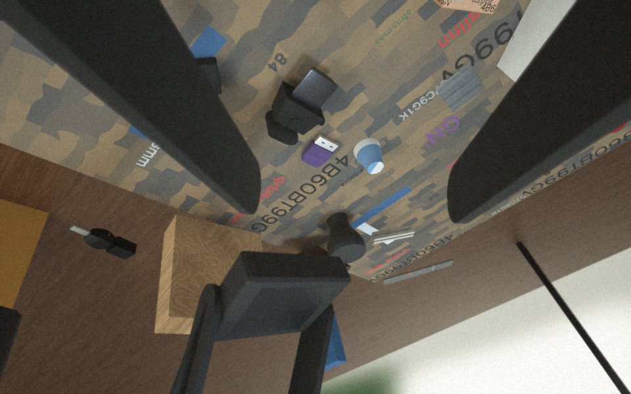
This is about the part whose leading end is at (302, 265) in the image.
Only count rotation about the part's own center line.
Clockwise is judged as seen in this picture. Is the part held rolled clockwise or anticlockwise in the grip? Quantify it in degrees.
anticlockwise, 7 degrees
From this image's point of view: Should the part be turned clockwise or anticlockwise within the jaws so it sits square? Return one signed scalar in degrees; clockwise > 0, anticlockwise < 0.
+7
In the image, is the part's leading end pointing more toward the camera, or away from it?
toward
